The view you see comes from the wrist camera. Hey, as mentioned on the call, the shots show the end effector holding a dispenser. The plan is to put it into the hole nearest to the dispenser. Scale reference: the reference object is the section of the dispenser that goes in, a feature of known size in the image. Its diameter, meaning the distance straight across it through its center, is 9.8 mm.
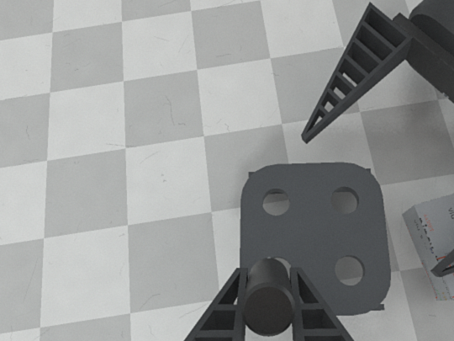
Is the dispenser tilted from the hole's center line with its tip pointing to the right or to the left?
Left

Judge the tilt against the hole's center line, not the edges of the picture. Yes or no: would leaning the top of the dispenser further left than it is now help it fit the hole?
yes

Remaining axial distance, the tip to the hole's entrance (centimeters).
Unclear when looking along the axis: probably 0.00 to 1.50 cm. A look from the side would help.
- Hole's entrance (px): [277, 271]
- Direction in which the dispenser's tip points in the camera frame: [-0.01, -0.01, 1.00]
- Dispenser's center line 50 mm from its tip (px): [268, 284]

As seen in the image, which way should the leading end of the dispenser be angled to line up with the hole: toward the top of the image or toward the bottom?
bottom

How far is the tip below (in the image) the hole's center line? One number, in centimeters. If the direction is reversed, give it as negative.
-0.59

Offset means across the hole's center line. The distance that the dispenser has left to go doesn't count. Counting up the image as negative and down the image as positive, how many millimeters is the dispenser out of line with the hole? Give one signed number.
-5.9 mm
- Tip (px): [269, 259]
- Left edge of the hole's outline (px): [262, 271]
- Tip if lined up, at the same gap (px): [277, 271]
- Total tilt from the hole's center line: 17°
